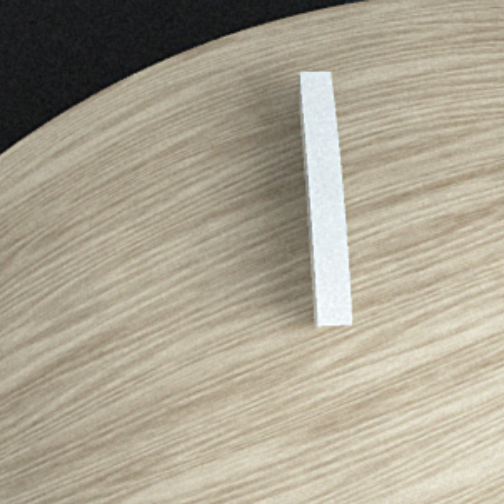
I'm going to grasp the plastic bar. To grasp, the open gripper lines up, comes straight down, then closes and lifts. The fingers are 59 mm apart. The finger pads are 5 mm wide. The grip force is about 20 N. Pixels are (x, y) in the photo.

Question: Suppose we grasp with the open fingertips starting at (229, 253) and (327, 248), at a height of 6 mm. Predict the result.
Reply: A finger hits the plastic bar on the way in.
